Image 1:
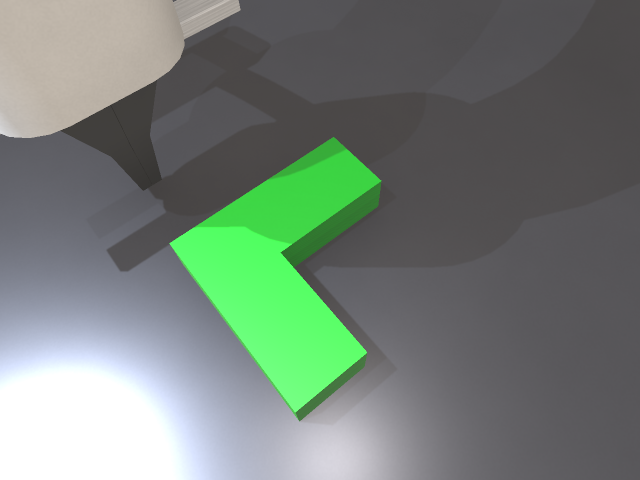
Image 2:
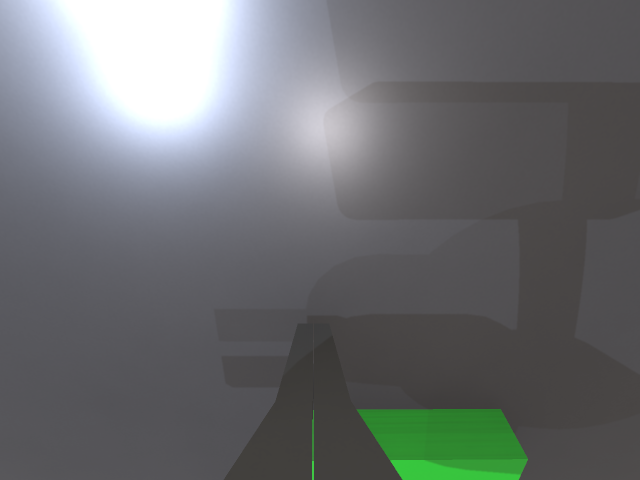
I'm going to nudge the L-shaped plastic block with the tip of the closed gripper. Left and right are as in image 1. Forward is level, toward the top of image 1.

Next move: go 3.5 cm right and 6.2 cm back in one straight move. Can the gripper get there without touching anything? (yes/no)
no
